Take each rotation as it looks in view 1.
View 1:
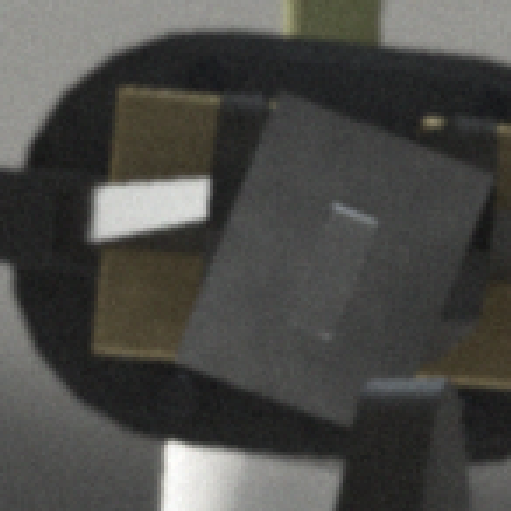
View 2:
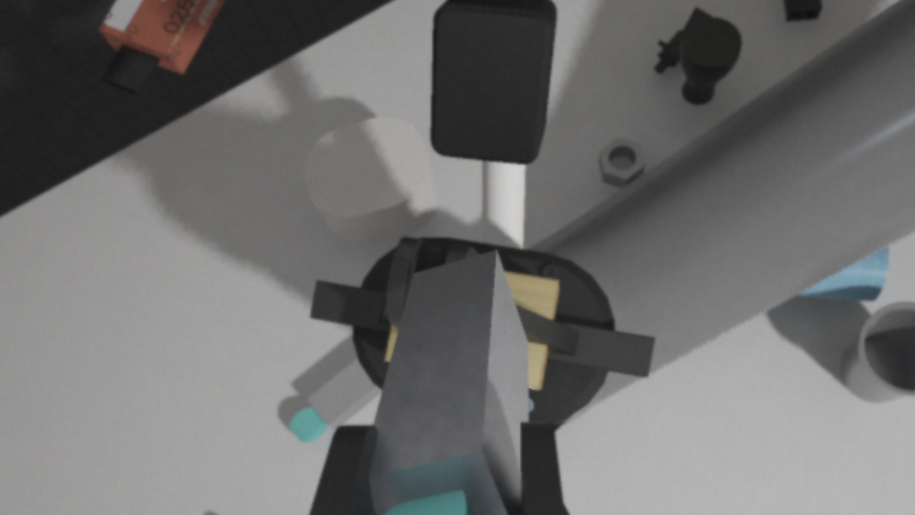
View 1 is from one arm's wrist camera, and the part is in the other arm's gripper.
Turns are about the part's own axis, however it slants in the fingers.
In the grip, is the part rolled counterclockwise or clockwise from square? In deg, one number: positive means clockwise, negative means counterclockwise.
16
